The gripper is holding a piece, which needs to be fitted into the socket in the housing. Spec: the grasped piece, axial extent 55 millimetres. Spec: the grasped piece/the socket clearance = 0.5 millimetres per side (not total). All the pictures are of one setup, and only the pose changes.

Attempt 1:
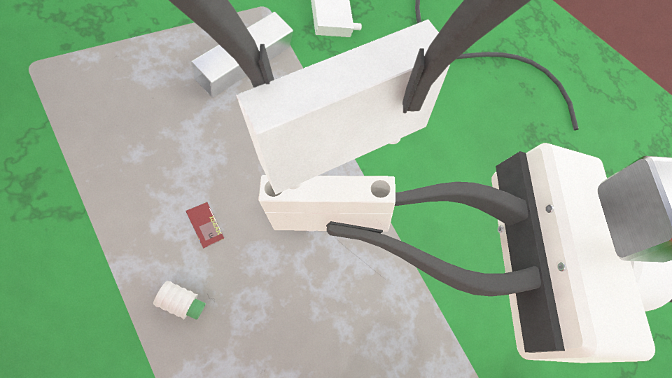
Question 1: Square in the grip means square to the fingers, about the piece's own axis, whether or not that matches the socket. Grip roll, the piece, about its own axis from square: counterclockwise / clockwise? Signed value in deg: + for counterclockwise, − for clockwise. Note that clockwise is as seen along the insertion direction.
29

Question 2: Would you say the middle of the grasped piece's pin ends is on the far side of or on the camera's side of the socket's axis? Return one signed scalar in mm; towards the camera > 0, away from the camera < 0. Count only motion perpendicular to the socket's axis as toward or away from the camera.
-7.7

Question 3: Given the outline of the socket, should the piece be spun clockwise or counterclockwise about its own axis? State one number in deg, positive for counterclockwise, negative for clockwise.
-29

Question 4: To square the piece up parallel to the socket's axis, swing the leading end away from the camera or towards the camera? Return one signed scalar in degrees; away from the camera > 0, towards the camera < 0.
-2

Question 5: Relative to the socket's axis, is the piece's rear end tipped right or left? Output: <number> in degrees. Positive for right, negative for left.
3
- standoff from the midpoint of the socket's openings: 11.3 mm

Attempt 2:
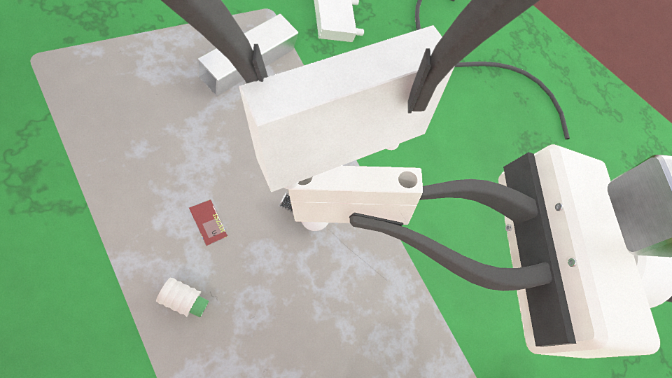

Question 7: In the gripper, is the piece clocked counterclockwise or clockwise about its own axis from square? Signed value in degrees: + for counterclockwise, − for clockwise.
27

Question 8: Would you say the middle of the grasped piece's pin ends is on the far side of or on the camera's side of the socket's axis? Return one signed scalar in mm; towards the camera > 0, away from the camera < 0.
-0.6

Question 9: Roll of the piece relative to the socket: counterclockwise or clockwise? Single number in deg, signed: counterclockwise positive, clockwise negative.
27

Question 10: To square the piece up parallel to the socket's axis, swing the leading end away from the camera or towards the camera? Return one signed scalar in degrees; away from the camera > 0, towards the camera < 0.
0

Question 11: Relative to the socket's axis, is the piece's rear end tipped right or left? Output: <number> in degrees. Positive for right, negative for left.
2
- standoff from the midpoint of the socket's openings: 12.4 mm

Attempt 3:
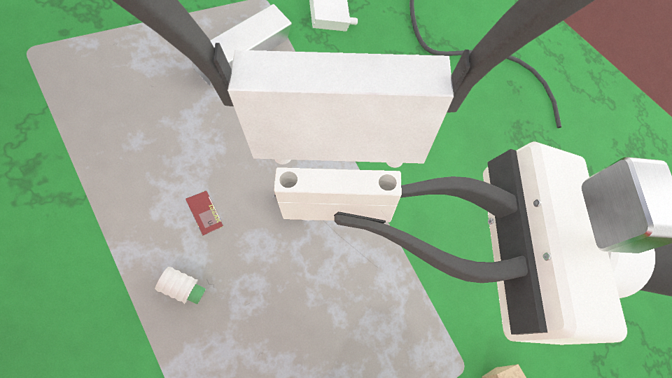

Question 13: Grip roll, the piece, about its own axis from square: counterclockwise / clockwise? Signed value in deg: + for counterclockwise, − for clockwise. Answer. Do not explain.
0

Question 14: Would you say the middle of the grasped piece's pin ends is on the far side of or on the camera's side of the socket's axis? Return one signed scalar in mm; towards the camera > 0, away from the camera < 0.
0.0

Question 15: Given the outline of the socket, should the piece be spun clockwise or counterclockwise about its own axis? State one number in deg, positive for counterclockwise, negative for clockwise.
0

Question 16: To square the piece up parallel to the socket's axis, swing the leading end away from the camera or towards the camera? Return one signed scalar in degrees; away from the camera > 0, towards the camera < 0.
0

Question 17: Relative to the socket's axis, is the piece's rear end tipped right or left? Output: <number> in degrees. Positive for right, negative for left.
0
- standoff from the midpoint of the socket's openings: 22.4 mm

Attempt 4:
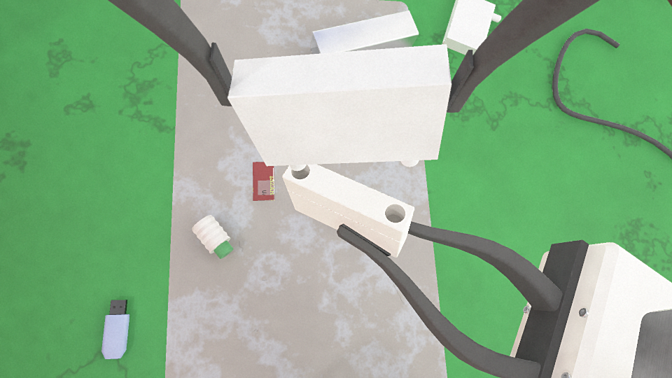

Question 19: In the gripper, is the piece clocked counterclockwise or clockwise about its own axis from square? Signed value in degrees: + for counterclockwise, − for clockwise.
0

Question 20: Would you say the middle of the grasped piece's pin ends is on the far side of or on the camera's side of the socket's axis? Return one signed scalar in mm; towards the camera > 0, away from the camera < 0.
-7.5

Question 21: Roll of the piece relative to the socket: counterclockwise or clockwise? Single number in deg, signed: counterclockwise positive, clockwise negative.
26

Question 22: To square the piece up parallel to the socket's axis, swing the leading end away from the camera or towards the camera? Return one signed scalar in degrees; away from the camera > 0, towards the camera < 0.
1

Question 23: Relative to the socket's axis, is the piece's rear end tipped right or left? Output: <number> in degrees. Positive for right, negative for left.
-4
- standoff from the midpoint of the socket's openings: 12.7 mm

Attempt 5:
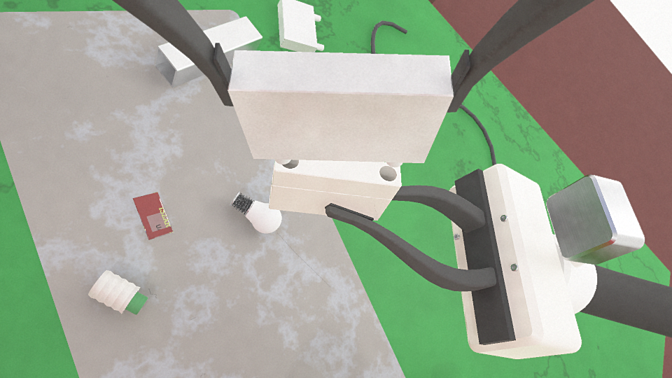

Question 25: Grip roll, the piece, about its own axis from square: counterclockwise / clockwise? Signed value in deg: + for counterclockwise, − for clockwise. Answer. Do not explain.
0

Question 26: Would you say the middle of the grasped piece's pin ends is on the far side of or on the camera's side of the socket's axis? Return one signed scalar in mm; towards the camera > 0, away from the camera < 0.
7.2

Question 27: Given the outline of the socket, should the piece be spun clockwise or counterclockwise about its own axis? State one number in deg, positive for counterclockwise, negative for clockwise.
0

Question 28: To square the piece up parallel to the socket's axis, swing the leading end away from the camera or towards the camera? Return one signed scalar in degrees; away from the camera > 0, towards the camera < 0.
-9

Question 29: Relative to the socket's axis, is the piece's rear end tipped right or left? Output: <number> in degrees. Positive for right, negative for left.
-9
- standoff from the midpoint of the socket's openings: 15.7 mm

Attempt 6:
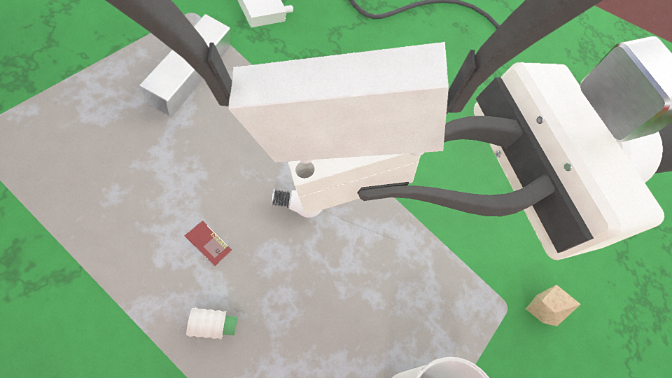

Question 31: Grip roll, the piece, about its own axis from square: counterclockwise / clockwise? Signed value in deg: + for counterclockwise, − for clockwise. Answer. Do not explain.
0

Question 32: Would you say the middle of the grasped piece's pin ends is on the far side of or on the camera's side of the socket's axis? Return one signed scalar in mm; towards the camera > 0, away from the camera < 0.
3.6

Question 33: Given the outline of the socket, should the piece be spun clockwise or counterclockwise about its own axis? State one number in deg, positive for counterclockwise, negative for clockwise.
18

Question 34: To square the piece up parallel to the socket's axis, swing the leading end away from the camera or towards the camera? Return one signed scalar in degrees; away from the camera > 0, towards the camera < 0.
-3

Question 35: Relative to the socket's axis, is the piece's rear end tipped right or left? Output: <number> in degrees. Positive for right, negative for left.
-9
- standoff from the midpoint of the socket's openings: 8.8 mm

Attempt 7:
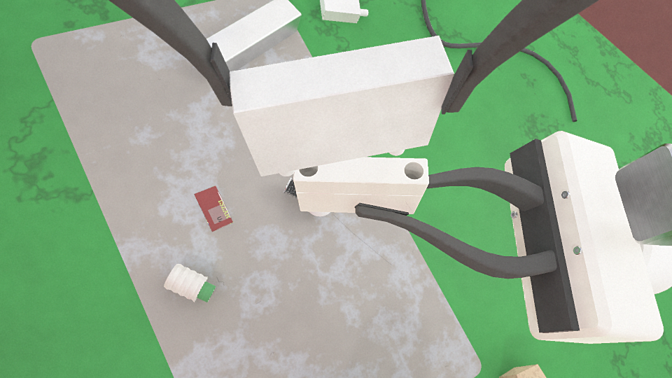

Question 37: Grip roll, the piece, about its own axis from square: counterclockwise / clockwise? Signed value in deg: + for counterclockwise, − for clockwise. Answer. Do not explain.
13

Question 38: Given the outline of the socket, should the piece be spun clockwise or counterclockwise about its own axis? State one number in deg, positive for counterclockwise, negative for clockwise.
-13

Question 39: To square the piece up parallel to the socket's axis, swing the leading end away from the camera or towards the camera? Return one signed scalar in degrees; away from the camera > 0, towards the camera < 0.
0

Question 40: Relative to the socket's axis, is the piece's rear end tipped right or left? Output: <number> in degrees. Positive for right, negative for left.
-1
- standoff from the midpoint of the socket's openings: 9.9 mm

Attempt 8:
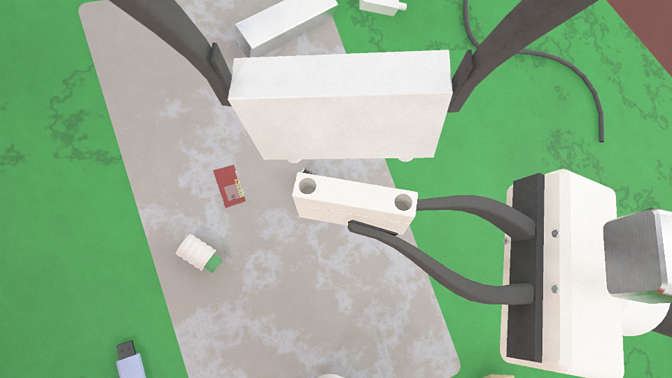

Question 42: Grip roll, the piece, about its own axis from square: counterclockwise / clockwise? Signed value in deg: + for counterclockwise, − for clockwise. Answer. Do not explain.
0

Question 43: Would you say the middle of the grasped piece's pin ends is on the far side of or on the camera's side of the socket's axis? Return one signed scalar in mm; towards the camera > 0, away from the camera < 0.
-7.6

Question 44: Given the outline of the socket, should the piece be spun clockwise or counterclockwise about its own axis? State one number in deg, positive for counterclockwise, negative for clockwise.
-9

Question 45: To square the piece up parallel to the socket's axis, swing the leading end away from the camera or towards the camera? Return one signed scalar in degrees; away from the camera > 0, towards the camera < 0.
2

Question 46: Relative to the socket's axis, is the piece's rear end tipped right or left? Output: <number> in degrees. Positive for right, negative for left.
-5
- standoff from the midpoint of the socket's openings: 28.0 mm
